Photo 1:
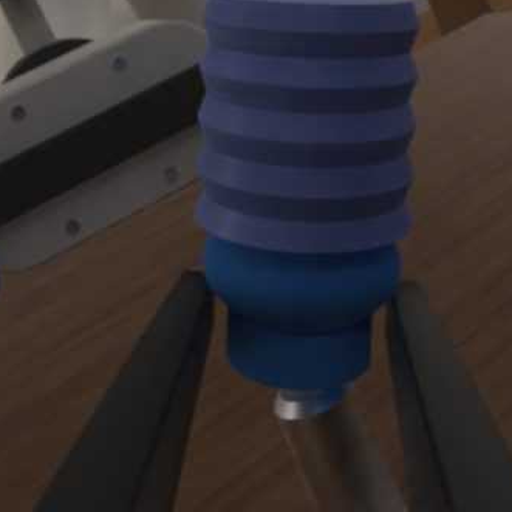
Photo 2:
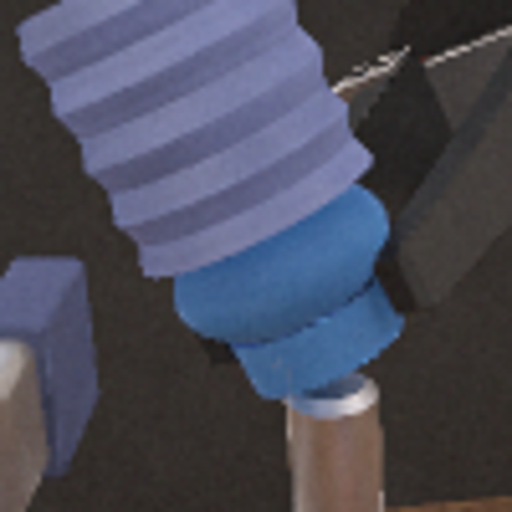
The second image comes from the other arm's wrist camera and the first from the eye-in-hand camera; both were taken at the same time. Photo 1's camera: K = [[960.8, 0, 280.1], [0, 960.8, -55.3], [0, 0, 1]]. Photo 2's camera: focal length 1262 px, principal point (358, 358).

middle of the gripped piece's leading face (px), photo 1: (298, 355)
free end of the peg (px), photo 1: (309, 381)
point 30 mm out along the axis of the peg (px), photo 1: (250, 238)
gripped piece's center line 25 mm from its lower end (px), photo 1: (303, 224)
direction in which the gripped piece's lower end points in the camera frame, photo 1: [-0.04, 1.00, 0.03]
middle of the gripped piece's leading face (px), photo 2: (329, 354)
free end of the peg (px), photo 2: (331, 383)
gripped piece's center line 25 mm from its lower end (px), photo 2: (261, 222)
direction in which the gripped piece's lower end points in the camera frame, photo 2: [0.43, 0.84, 0.32]
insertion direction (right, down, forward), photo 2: [0.04, 0.89, 0.46]
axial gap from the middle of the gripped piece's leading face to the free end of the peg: 6 mm
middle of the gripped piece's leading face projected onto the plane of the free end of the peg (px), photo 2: (331, 383)
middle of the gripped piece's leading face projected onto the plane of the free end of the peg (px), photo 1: (308, 382)

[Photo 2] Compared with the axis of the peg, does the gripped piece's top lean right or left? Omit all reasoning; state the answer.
left

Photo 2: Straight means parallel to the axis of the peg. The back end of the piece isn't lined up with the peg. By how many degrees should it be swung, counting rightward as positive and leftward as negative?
+23°

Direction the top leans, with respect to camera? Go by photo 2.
Away from the camera.

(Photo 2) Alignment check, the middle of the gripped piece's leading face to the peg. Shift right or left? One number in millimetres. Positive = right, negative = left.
0
